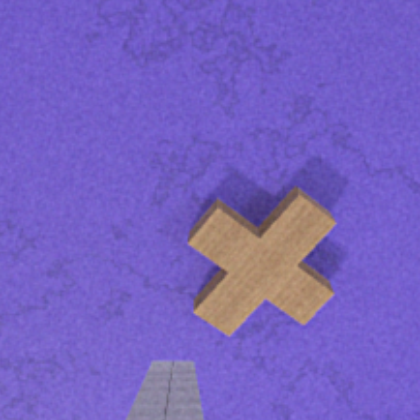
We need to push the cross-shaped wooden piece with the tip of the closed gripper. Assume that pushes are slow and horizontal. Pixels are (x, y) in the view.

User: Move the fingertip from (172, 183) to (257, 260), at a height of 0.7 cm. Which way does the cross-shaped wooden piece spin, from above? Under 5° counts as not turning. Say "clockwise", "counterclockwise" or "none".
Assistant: none
